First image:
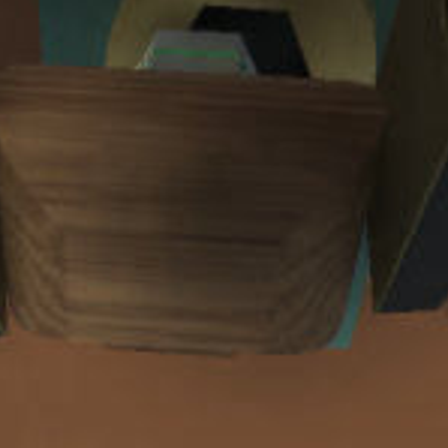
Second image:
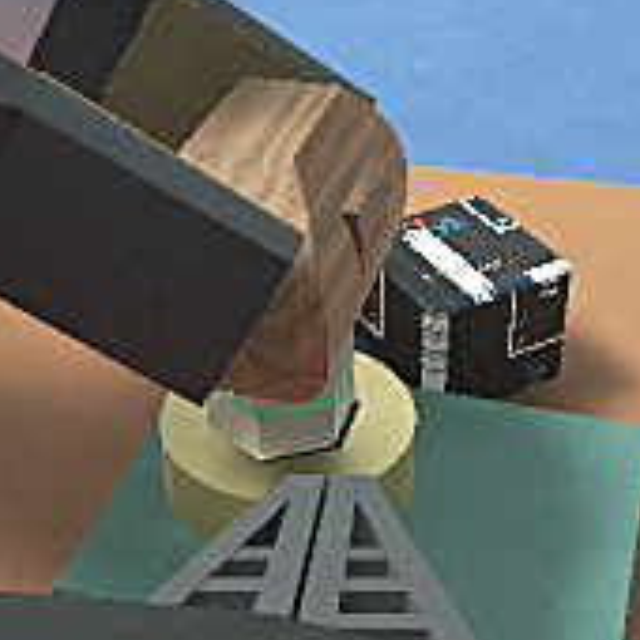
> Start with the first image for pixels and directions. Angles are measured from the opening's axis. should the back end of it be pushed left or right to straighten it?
left
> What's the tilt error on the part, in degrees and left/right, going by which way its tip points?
2° left
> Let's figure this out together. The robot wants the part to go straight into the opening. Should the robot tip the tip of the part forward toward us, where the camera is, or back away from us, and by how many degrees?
Forward toward us, 2 degrees.
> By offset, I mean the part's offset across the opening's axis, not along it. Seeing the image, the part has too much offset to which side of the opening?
The left
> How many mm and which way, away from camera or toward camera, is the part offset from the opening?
1.6 mm away from the camera.
